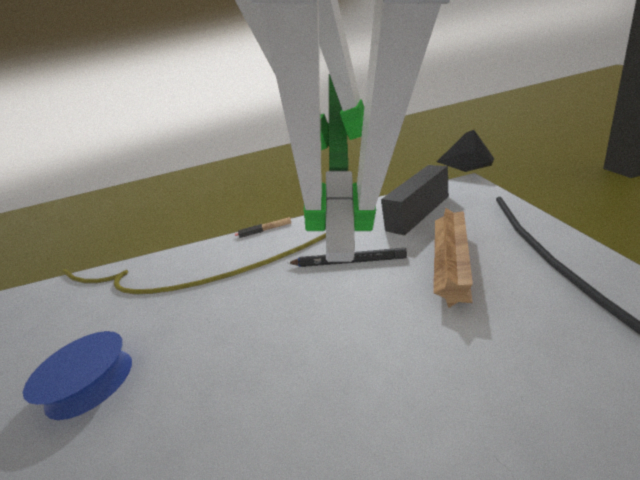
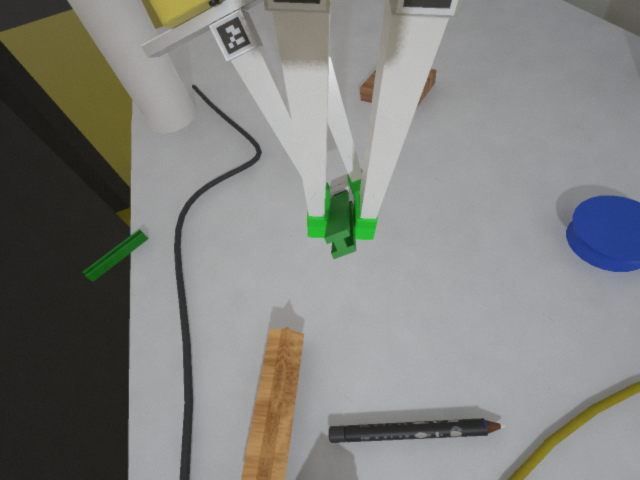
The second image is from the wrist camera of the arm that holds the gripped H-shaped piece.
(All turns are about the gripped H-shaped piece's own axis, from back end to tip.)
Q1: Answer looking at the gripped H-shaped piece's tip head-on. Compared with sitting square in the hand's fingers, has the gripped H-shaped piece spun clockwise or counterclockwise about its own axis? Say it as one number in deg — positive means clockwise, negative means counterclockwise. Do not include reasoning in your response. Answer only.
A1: 24.9

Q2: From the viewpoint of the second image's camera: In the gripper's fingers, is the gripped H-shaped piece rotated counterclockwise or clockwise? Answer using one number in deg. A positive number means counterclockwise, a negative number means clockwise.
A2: 24.9

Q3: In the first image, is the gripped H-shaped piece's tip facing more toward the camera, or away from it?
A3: Toward

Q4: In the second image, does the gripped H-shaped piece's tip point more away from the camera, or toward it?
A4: Away
